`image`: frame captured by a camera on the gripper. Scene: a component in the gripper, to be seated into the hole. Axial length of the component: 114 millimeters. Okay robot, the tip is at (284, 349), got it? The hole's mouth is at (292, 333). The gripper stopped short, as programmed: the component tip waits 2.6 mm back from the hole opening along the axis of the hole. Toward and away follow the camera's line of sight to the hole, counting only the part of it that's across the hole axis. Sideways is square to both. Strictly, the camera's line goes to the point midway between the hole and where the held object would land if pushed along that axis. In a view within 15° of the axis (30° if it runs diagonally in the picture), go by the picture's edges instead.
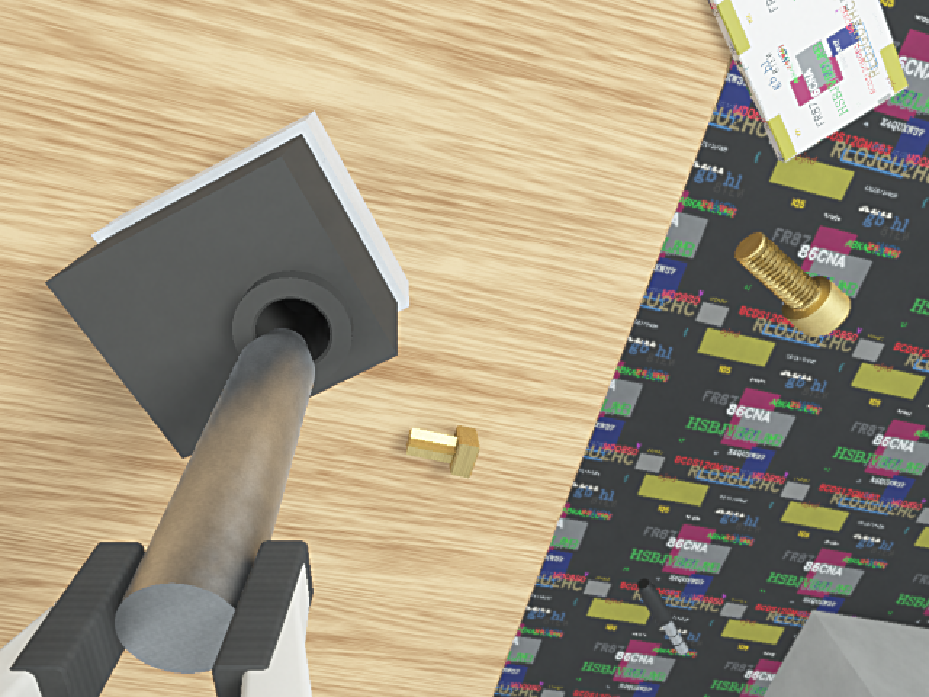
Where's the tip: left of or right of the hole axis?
Left

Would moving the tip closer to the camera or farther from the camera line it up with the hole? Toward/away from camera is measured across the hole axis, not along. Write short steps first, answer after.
Tip at (284, 349), hole at (292, 333)
Gap along the axis ≈ 2.6 mm
Pushed straight in, it lands at (285, 345)
Its miss has a component of 13.6 px farther from the camera
Scale that way ≈ 2.78 px/mm
Offset = 13.6 / 2.78 = 4.9 mm
So: Closer

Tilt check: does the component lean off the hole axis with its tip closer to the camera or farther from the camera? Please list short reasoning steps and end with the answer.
If it were straight, the component would be seen about 25° from end-on
It's seen about 29° from end-on
Its back end leans 29 - 25 = 4° farther from the camera, so its tip points closer to the camera
So: Closer

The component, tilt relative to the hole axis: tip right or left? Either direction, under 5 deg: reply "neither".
neither

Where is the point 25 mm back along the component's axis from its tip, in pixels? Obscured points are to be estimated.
(269, 388)

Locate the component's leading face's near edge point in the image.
(290, 329)

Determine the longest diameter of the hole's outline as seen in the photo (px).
75

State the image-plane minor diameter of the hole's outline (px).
67

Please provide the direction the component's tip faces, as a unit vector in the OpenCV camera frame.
[-0.03, -0.46, 0.89]

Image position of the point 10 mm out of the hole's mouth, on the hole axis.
(288, 346)
